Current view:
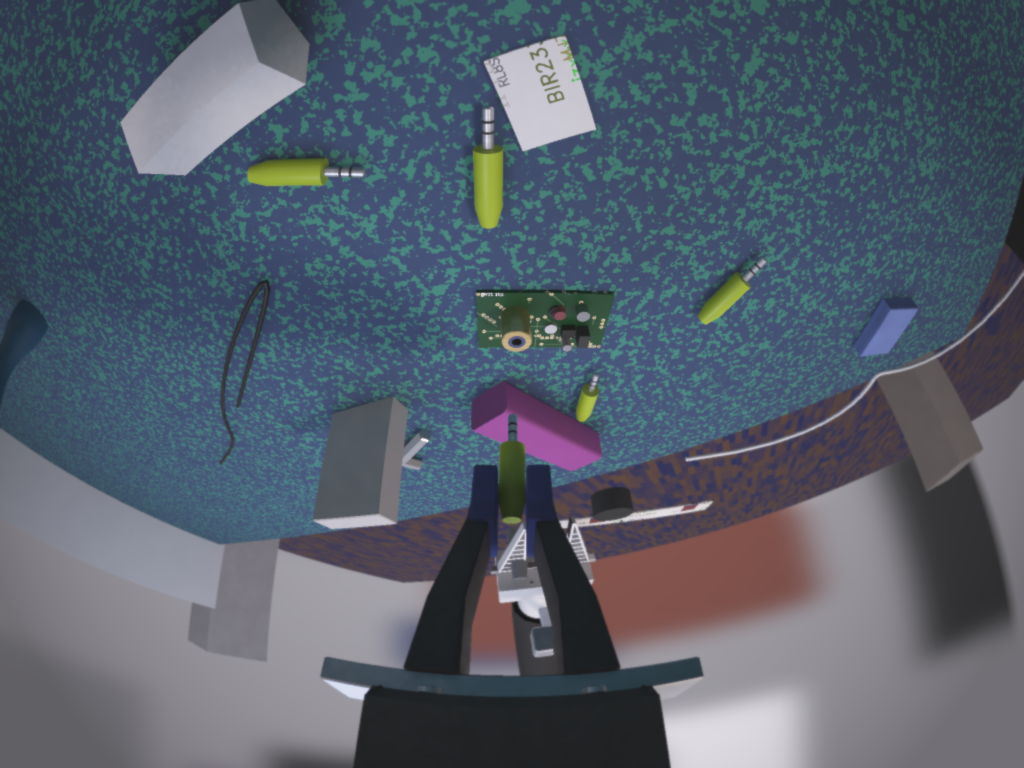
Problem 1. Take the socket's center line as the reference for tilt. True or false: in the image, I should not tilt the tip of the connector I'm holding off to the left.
False
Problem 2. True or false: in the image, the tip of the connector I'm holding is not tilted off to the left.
True
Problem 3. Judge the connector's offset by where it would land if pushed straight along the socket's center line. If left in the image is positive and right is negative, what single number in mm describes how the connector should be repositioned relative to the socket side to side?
-3.2 mm
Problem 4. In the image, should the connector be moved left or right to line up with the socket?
Right
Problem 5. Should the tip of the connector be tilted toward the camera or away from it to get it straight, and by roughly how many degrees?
Toward the camera, 4°
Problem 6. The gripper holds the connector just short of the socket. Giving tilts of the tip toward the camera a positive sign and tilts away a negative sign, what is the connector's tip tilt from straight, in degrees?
-4°
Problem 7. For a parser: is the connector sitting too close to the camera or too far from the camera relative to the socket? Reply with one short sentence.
It is too far from the camera.
